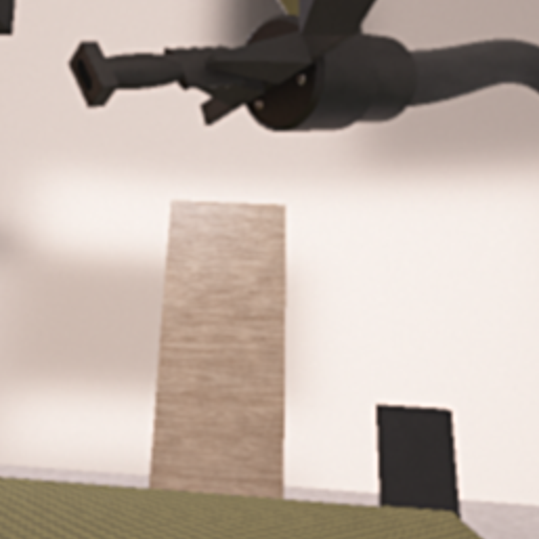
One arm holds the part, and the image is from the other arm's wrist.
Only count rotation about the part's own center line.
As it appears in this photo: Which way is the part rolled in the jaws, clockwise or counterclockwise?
Counterclockwise

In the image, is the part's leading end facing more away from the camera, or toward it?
Toward

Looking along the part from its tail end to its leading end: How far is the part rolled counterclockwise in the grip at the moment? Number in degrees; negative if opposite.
-11.9

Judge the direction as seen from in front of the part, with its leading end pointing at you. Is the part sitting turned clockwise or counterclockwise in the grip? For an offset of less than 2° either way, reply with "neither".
Counterclockwise
